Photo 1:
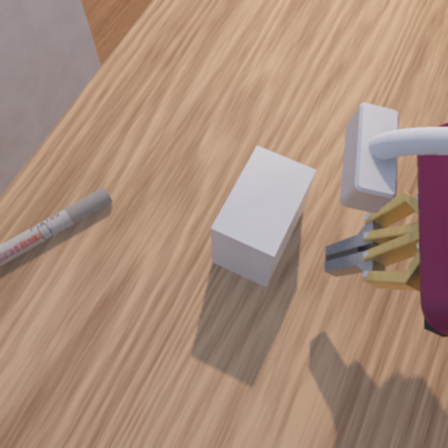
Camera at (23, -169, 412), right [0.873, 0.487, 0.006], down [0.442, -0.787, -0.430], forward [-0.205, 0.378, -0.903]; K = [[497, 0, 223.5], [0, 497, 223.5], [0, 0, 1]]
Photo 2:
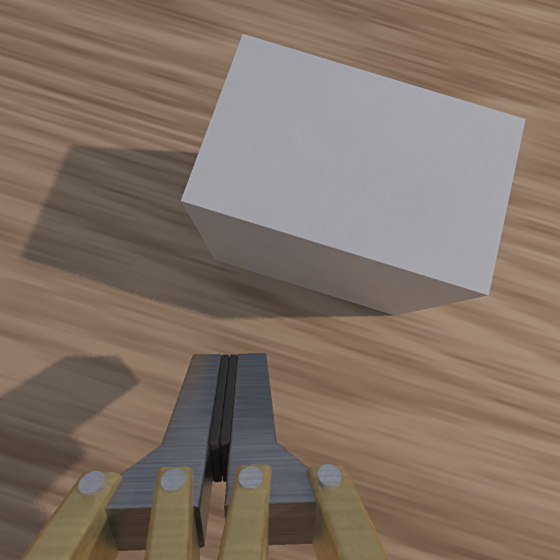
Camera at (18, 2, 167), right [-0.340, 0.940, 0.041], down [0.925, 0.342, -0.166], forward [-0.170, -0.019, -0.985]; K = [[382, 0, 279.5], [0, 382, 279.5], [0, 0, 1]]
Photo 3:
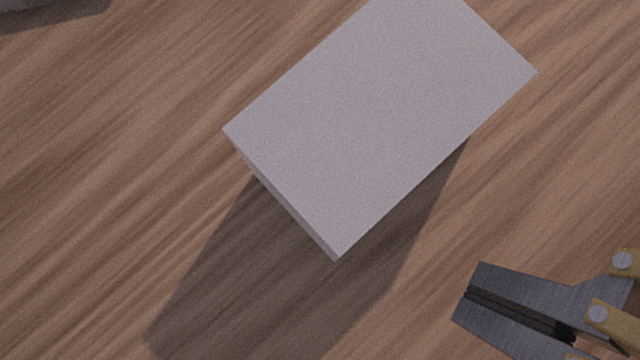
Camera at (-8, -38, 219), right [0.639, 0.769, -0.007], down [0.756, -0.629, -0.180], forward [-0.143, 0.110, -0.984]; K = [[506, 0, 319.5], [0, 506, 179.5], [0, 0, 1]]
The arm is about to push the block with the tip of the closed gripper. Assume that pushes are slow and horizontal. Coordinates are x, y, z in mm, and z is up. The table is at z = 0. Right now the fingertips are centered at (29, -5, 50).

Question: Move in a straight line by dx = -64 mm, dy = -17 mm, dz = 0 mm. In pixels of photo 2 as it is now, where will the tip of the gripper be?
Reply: (253, 164)

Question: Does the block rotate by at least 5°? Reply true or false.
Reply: true
